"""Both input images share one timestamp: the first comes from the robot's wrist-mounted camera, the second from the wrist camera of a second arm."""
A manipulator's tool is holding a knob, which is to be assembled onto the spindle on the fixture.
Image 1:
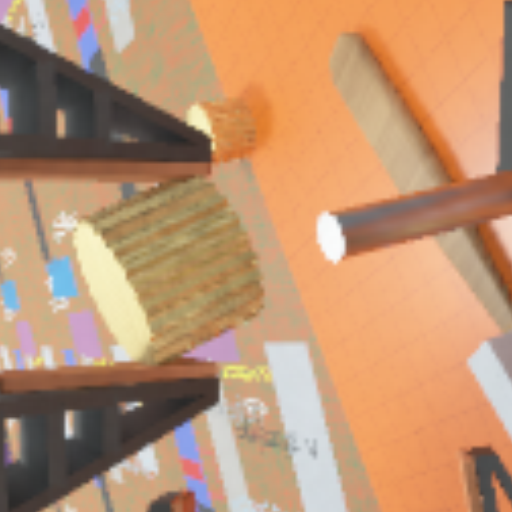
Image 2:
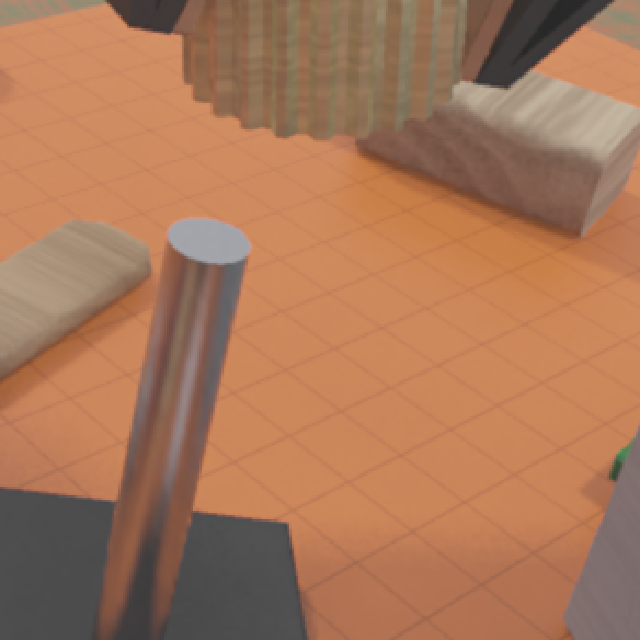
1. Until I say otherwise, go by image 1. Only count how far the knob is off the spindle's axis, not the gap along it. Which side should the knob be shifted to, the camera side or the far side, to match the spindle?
The far side, 5.5 mm.
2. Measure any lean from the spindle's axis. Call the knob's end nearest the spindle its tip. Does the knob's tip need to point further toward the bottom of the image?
Yes
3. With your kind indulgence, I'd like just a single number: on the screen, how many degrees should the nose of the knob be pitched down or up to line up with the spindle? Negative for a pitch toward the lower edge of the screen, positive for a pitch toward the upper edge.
-12°
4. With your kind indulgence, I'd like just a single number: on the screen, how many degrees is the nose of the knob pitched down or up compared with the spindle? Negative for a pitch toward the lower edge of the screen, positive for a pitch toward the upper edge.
+12°
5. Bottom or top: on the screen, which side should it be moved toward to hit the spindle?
bottom
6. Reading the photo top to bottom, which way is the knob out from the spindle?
Toward the top
